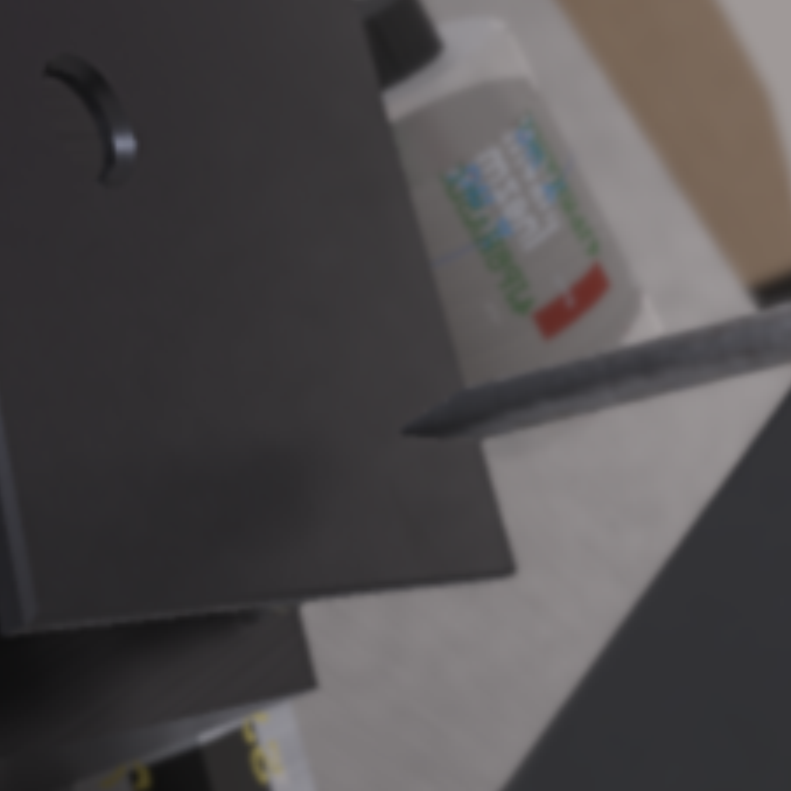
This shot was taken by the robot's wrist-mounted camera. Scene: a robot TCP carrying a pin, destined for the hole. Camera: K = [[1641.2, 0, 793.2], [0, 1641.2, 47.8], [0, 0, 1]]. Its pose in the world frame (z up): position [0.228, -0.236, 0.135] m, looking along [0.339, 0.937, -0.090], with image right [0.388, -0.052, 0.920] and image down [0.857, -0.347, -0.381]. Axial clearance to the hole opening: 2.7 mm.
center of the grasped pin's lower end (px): (403, 431)
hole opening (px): (90, 119)
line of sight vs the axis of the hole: 62.6 degrees
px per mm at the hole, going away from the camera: 9.7
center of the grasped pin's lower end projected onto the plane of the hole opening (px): (365, 446)
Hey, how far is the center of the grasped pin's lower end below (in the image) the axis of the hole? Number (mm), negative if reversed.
24
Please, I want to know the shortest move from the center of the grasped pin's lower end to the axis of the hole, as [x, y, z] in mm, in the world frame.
[-27.9, -7.3, 0.0]
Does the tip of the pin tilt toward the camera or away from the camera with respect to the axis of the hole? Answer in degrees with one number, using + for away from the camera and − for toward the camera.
13.6
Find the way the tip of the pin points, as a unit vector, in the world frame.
[0.00, 0.25, -0.97]
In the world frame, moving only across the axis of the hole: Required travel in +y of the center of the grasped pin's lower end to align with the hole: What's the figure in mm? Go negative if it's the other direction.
-7
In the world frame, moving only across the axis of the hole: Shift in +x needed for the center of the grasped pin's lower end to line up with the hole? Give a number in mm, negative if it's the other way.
-28
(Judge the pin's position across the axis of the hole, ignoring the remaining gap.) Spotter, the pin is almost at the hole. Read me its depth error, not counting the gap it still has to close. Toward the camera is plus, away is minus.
-17 mm
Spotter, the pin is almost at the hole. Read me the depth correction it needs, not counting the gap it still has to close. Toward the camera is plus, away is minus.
+17 mm
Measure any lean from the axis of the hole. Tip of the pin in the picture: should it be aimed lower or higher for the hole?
lower
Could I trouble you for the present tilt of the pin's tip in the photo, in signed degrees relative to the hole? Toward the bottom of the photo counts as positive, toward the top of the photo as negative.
-4.9°
